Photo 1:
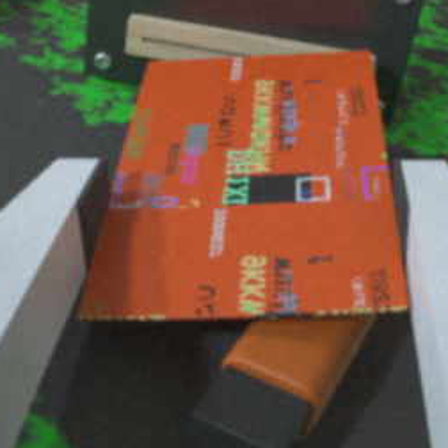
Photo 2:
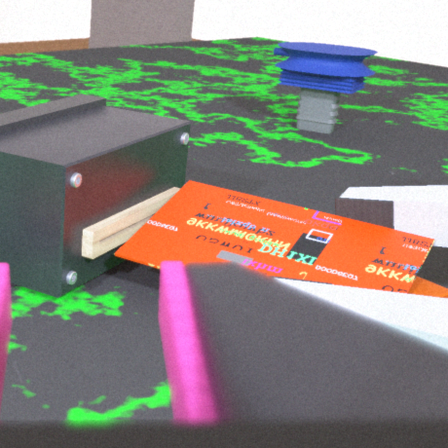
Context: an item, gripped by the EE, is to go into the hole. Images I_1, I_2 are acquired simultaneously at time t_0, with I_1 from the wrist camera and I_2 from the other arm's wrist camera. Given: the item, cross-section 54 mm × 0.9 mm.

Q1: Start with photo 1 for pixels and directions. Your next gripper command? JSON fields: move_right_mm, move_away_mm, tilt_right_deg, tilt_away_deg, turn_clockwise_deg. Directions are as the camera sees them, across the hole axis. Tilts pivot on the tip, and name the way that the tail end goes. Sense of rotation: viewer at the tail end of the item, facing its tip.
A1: {"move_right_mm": -2.1, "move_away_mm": 2.4, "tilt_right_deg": -2, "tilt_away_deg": -2, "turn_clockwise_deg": 13}
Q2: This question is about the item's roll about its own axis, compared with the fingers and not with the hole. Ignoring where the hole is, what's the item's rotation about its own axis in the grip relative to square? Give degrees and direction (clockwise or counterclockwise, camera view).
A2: 2° counterclockwise
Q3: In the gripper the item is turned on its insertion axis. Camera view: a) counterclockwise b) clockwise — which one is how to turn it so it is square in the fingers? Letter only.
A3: b
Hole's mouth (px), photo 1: x=249, y=57
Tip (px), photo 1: x=258, y=56
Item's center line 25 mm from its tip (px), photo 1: x=254, y=112
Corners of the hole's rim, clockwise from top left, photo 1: x=146, y=37, x=354, y=73, x=353, y=77, x=145, y=42
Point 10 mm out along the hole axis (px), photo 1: x=246, y=76
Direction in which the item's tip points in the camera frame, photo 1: [-0.03, -0.51, 0.86]
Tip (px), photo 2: x=153, y=215
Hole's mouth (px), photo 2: x=141, y=221
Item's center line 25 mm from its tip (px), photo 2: x=221, y=233
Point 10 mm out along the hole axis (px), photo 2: x=167, y=227
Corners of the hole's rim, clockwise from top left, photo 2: x=100, y=240, x=177, y=202, x=176, y=205, x=100, y=243
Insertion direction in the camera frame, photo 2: [-0.82, -0.26, 0.50]
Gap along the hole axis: 3 mm
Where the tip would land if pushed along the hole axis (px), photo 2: x=145, y=213
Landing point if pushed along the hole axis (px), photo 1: x=259, y=50
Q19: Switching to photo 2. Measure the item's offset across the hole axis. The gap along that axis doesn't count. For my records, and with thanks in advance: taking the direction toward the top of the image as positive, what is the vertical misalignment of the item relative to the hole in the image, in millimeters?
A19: +3 mm
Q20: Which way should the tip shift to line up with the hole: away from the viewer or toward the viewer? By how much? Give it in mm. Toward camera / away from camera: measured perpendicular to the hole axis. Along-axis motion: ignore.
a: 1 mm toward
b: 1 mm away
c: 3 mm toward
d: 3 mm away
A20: a
